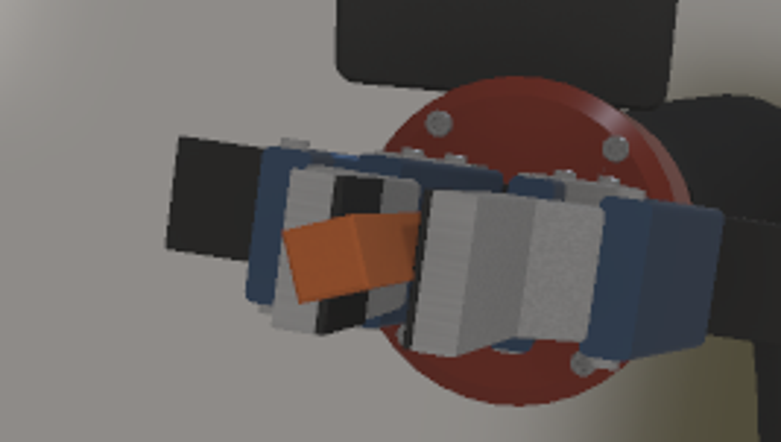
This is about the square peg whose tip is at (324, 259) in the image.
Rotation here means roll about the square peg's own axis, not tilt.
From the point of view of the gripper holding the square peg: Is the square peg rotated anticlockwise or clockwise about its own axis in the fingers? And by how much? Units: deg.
clockwise, 21 degrees
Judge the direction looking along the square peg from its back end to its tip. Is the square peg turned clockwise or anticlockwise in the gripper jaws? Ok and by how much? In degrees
clockwise, 21 degrees
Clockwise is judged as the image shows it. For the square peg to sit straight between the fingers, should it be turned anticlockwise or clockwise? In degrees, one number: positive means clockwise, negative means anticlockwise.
21
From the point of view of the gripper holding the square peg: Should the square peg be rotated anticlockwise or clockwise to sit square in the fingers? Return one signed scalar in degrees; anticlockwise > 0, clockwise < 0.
21
